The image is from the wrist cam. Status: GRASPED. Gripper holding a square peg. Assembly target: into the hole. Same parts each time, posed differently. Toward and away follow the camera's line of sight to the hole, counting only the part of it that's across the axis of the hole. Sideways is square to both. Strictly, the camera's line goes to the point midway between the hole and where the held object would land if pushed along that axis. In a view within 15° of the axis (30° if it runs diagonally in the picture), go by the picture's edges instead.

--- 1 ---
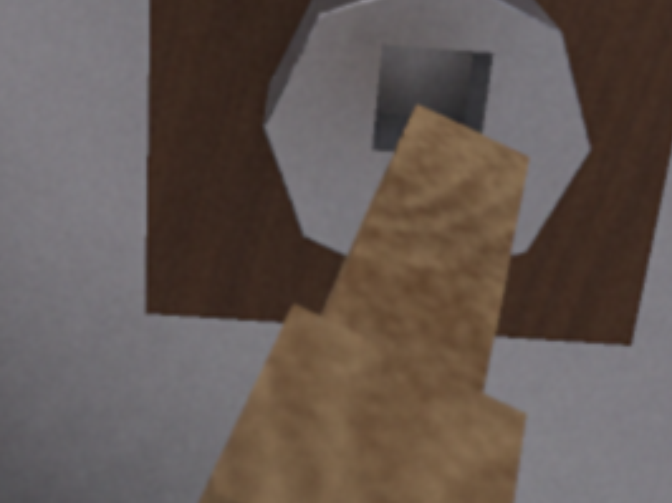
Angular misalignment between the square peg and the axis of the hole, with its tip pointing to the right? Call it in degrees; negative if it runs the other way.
16
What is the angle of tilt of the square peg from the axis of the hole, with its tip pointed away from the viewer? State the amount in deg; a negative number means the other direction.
-2
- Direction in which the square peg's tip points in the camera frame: [0.24, -0.48, 0.84]

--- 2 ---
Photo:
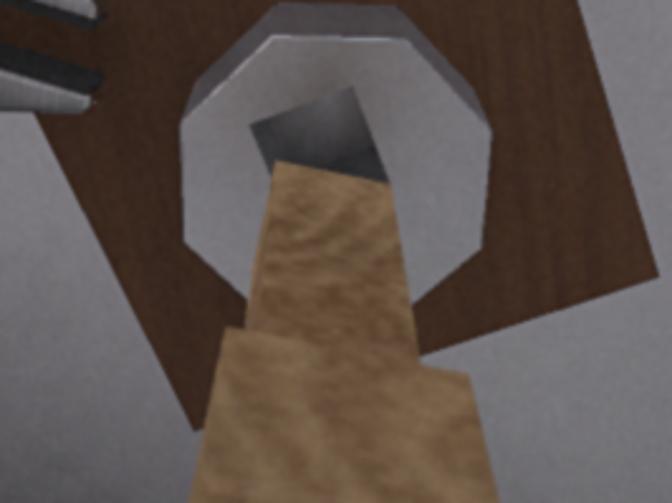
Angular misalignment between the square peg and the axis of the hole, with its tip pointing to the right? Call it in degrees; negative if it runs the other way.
0
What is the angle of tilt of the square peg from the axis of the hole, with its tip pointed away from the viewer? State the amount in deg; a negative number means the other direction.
0
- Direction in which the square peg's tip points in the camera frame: [0.00, -0.39, 0.92]

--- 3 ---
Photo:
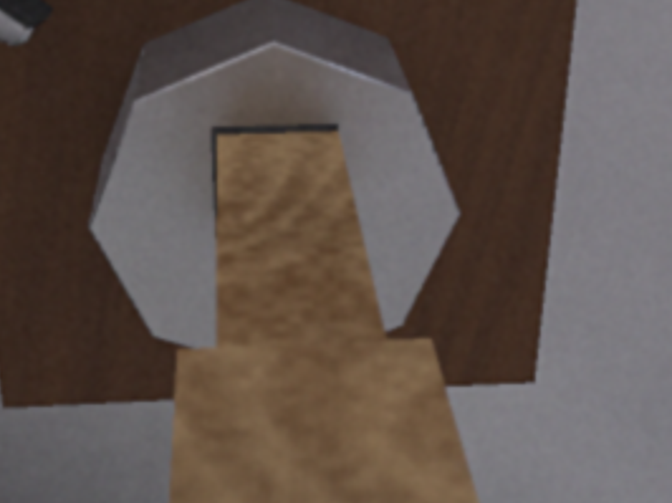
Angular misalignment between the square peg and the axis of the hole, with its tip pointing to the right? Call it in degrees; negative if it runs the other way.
0
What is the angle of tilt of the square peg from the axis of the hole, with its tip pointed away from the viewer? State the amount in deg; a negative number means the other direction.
-1
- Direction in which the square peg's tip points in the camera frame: [-0.08, -0.47, 0.88]

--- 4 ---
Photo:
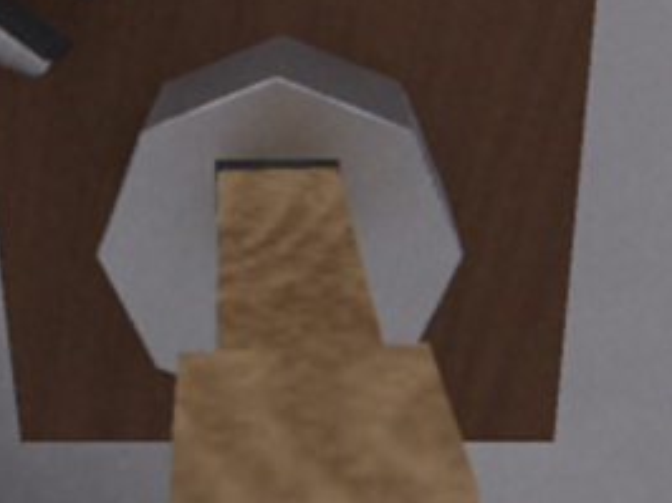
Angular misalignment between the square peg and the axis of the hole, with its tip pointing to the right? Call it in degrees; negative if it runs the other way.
-5
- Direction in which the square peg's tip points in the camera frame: [-0.08, -0.39, 0.92]

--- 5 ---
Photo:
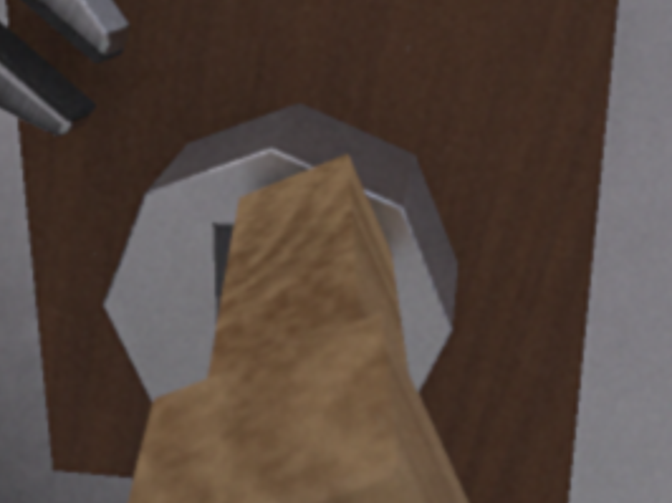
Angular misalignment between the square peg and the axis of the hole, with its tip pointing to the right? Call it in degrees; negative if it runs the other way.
-9
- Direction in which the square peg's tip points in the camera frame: [0.00, -0.39, 0.92]

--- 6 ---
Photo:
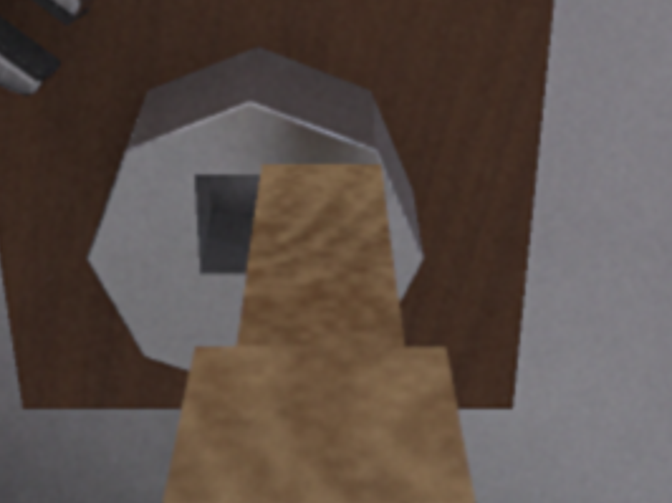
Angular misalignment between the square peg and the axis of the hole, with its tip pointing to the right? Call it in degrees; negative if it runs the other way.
1
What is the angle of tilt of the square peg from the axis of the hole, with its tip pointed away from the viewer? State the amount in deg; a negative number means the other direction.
4
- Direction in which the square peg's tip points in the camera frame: [0.00, -0.40, 0.92]

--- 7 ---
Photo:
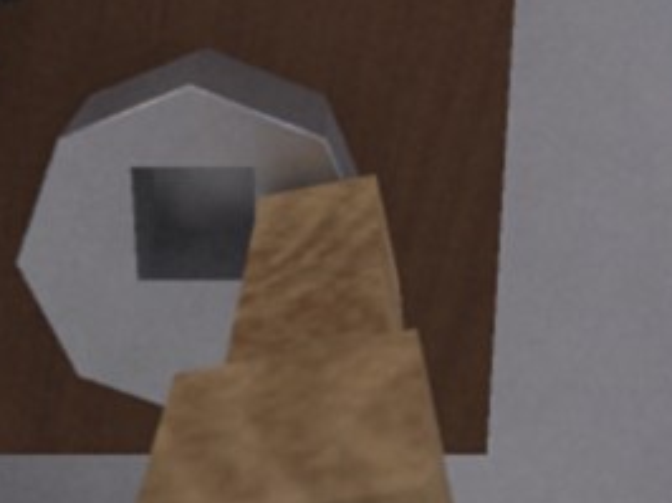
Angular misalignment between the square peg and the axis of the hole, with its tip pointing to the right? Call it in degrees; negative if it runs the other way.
1
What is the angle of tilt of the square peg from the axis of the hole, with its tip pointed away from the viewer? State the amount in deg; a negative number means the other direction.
0
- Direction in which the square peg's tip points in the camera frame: [0.02, -0.36, 0.93]

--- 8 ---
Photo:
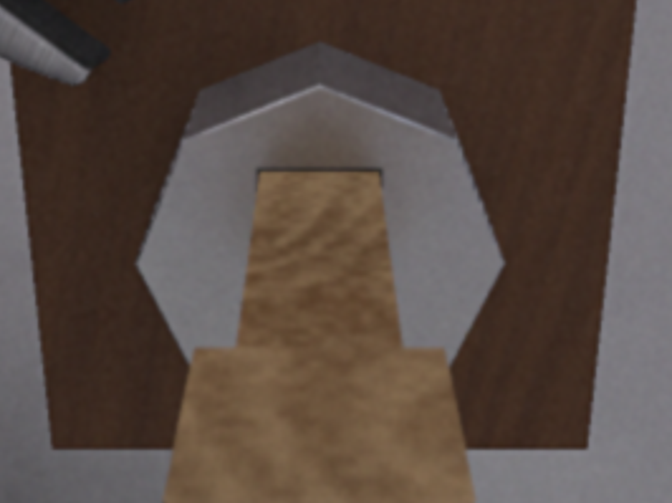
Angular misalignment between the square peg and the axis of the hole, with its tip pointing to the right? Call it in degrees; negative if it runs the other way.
0
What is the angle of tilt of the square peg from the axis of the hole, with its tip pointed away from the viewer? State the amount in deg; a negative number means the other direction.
0
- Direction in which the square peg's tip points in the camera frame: [0.00, -0.39, 0.92]
